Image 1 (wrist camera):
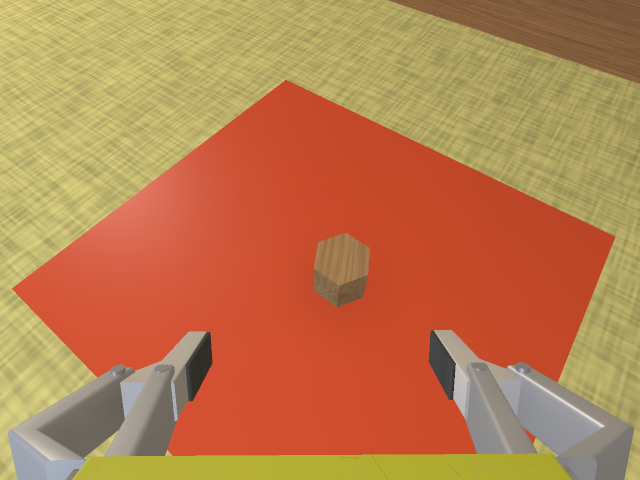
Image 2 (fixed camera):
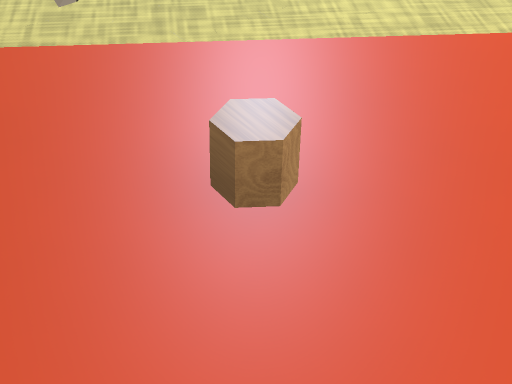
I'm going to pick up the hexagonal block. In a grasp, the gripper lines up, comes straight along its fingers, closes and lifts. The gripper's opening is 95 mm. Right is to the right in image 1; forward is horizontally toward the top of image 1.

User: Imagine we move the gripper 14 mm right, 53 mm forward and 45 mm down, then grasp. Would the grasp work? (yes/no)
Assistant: no

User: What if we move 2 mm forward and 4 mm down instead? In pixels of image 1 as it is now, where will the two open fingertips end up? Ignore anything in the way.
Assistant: (214, 345) and (426, 344)

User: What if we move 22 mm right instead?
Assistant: (262, 347) and (480, 346)

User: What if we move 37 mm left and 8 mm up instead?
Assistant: (118, 341) and (344, 340)

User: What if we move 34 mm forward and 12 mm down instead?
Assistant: (227, 288) and (413, 287)
